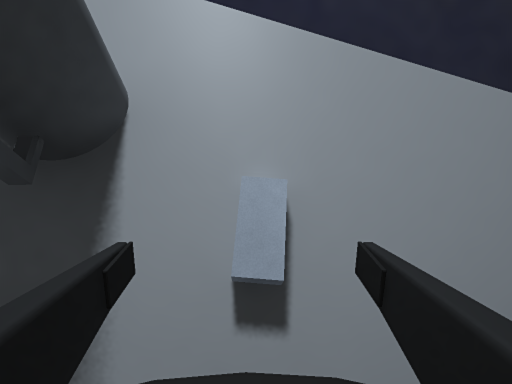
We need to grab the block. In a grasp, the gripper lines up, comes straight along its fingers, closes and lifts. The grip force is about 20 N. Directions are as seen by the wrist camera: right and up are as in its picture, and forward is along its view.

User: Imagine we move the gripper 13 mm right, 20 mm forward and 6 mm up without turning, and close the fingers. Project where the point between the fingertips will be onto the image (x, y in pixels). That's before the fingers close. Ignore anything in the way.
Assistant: (273, 237)

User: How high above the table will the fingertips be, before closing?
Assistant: 24 mm

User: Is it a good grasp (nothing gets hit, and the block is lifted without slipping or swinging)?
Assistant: No
